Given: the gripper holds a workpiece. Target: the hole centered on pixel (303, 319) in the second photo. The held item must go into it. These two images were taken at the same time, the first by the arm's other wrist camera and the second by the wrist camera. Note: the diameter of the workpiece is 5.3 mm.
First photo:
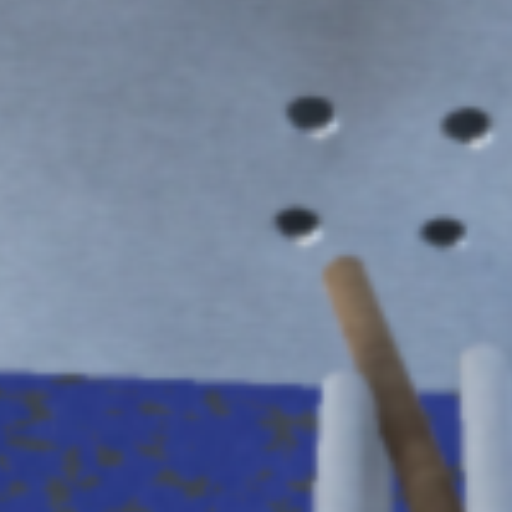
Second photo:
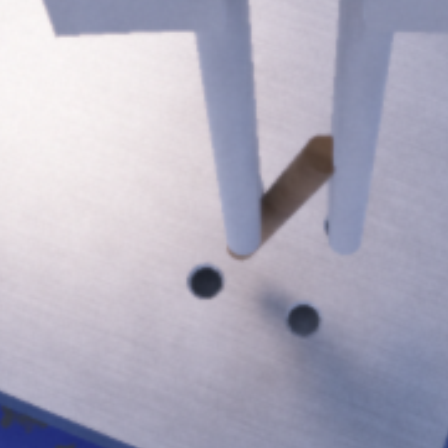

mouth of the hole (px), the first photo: (443, 236)
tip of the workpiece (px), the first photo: (342, 272)
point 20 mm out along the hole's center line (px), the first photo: (453, 360)
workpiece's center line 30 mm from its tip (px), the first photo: (421, 470)
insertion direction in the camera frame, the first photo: [-0.05, -0.62, 0.78]
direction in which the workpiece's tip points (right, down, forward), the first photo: [-0.32, -0.54, 0.78]
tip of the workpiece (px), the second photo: (241, 245)
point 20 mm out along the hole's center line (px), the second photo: (305, 295)
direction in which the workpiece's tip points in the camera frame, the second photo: [-0.28, 0.09, 0.96]
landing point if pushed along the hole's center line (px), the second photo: (244, 263)
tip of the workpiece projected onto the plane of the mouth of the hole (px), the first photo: (342, 198)
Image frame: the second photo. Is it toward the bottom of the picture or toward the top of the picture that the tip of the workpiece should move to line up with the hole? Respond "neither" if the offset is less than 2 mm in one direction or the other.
down
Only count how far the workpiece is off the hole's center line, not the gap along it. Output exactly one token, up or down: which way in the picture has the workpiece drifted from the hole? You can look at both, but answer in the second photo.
up
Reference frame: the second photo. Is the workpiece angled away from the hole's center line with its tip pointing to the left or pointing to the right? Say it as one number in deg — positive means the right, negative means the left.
-16.0
